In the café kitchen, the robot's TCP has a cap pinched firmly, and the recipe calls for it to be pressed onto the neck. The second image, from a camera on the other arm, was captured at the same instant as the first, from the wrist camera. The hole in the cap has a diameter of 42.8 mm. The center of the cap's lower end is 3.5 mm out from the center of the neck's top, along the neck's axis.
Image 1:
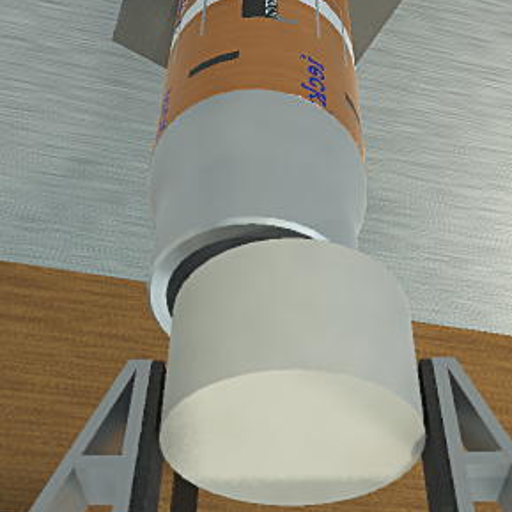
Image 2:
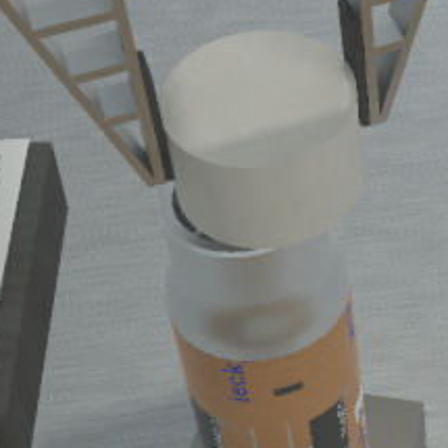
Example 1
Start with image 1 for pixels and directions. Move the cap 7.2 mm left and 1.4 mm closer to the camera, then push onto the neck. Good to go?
No. Swing the cap's rear end 3° closer to the camera, pivoting on its leading end. Then make that move, and push it straight on.
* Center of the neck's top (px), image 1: (254, 303)
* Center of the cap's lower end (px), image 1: (291, 322)
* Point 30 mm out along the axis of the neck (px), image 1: (250, 432)
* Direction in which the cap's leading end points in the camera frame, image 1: [-0.01, -0.81, 0.58]
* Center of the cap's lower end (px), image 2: (269, 178)
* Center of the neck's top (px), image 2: (241, 192)
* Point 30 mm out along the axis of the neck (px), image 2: (224, 99)
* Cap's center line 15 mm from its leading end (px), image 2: (263, 135)
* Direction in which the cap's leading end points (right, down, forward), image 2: [0.05, 0.69, 0.73]
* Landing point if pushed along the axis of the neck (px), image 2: (271, 188)
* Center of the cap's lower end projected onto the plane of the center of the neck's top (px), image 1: (291, 309)
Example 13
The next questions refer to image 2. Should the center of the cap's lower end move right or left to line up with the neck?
Left
